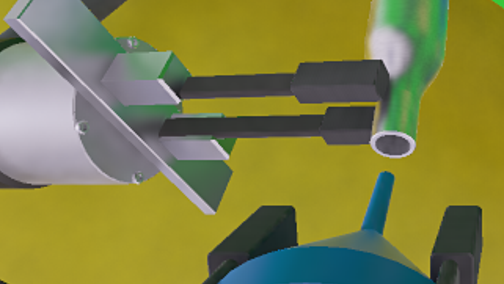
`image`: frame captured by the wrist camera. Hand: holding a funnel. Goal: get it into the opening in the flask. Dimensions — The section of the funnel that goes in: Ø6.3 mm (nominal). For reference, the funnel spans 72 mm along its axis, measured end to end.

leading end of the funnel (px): (386, 178)
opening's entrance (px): (392, 145)
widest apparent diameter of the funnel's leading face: 17 px
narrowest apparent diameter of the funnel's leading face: 13 px
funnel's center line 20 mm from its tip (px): (374, 222)
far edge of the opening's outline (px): (391, 155)
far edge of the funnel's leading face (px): (385, 184)
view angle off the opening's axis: 54 deg
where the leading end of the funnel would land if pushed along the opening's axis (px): (396, 99)
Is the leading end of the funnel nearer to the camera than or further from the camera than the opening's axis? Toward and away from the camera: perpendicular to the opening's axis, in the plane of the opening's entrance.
nearer
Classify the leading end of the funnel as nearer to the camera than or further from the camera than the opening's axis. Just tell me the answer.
nearer
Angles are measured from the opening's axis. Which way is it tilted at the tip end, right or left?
right
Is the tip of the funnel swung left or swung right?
It's swung right.
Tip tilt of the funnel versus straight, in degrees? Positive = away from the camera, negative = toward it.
+19°
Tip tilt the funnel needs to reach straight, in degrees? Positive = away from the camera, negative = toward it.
-19°
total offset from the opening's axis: 25.6 mm
